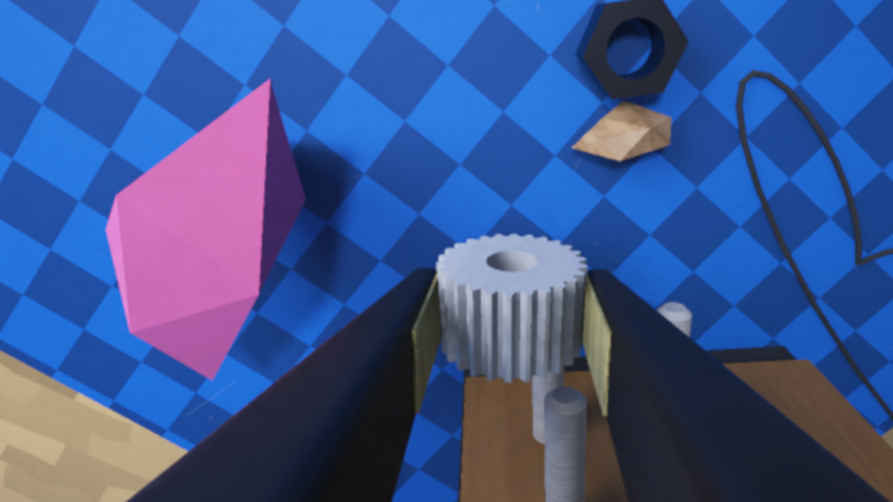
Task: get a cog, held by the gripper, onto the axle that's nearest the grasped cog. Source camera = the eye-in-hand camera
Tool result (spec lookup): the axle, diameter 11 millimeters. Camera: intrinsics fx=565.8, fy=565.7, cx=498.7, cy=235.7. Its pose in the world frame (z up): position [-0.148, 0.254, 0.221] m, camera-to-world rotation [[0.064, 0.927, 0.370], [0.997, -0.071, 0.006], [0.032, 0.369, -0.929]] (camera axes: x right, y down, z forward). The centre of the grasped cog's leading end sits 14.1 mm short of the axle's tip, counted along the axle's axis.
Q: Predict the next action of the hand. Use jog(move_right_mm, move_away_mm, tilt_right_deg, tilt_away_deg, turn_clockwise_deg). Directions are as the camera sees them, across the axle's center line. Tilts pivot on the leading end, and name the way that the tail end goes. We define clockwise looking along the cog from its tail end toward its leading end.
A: jog(13.6, -3.7, -2, 0, 0)

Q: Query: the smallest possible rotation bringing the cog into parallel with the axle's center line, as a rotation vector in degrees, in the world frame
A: [0, 0, 2]

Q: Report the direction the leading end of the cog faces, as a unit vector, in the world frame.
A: [1.00, -0.06, 0.00]

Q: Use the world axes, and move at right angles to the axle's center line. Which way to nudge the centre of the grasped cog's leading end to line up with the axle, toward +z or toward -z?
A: +z

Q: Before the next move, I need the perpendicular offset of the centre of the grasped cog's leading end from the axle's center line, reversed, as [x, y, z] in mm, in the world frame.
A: [0.3, 13.2, 4.8]

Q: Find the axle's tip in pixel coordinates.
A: (565, 394)

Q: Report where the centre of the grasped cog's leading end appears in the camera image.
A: (511, 340)

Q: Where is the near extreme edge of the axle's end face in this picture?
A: (566, 403)

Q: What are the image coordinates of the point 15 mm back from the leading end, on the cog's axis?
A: (511, 287)

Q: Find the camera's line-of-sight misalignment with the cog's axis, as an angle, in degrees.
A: 58

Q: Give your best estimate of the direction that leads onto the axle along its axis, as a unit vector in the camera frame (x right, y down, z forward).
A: [0.04, 0.93, 0.37]

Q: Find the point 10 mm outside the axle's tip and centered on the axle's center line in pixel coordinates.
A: (565, 361)

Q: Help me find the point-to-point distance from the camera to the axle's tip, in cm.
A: 15.2 cm

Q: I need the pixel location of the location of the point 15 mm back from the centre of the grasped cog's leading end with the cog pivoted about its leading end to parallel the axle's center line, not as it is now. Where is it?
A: (509, 287)

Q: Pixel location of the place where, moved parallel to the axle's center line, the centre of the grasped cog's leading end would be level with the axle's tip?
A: (512, 385)
